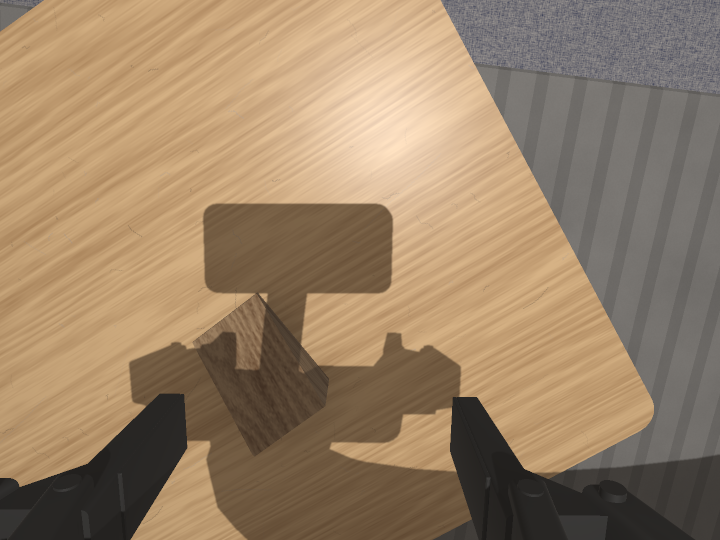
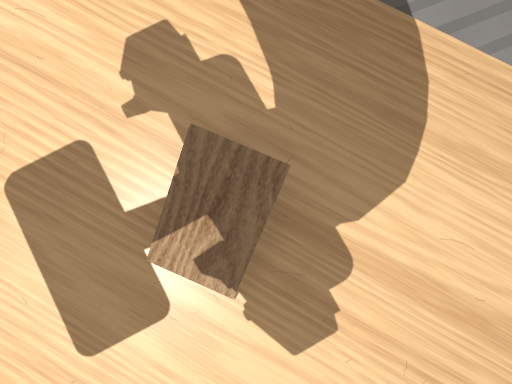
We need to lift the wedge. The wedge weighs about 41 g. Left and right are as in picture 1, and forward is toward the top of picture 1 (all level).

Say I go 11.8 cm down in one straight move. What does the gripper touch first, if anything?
Nothing
